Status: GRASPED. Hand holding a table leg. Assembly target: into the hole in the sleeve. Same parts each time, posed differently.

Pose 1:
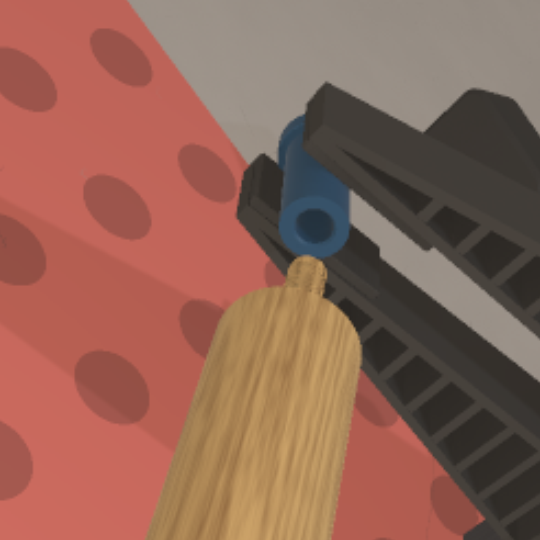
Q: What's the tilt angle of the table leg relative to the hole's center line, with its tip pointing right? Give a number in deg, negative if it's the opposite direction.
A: 6
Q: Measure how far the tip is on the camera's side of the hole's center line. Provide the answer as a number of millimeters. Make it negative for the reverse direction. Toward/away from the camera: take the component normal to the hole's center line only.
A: 3.4
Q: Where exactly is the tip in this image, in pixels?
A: (307, 272)
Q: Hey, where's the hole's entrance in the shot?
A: (314, 228)

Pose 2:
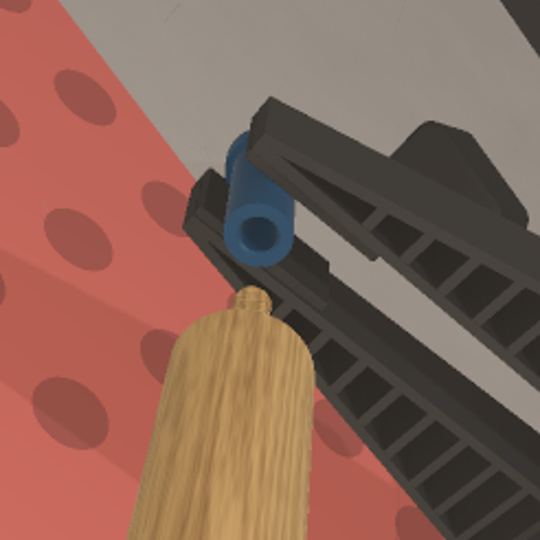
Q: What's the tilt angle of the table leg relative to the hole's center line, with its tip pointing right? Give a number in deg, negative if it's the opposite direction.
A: 1
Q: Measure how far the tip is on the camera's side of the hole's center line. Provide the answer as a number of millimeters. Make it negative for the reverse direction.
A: -1.3
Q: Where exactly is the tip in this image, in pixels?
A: (252, 302)
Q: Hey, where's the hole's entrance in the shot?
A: (258, 235)

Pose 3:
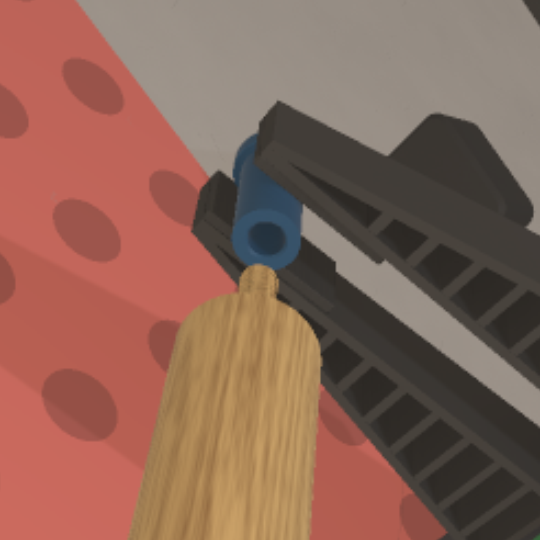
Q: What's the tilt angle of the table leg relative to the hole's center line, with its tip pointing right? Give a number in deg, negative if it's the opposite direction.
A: 1
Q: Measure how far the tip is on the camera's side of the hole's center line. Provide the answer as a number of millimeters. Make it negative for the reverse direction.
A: 5.2
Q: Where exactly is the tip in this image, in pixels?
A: (259, 280)
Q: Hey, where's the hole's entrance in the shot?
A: (266, 240)

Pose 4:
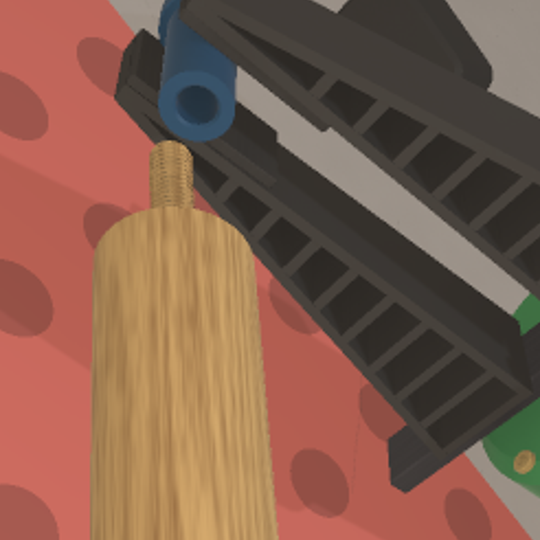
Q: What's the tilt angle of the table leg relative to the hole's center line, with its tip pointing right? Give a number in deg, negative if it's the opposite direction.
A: -5
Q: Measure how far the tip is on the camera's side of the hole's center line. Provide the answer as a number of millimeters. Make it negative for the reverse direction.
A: 3.8
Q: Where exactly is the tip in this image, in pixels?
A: (170, 157)
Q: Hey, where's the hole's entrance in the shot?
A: (196, 107)

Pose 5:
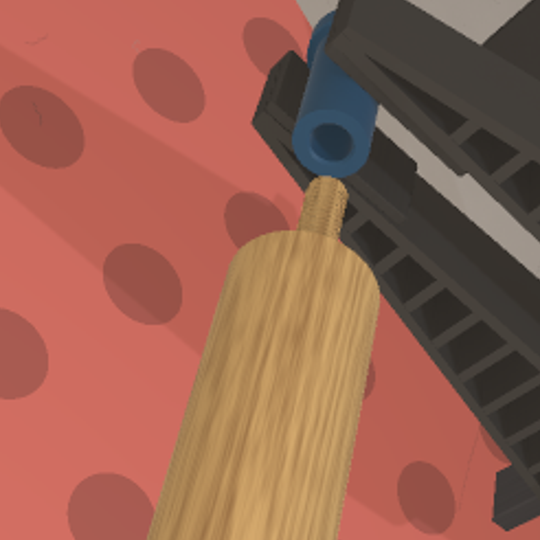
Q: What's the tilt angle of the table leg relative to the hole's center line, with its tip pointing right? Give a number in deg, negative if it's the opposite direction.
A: 0
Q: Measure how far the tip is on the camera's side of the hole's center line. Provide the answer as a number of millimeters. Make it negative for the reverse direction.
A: 0.5
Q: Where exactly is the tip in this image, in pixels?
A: (327, 192)
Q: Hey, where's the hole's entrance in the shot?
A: (330, 144)

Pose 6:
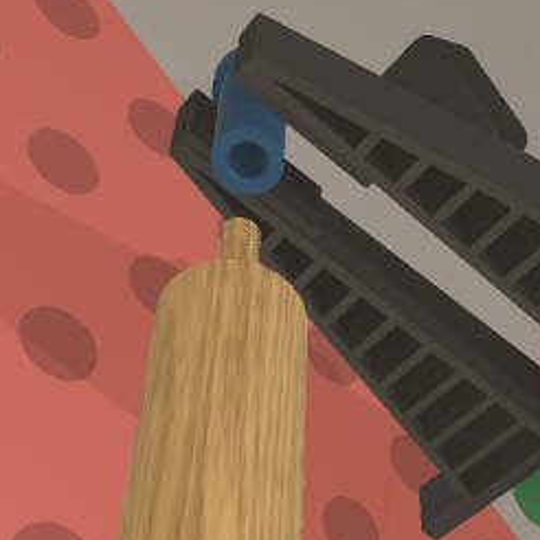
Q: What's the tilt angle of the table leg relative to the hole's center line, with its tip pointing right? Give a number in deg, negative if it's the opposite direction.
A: 0
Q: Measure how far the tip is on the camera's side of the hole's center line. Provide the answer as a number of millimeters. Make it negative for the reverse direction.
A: 0.0
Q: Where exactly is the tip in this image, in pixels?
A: (240, 233)
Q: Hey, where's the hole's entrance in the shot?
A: (247, 161)
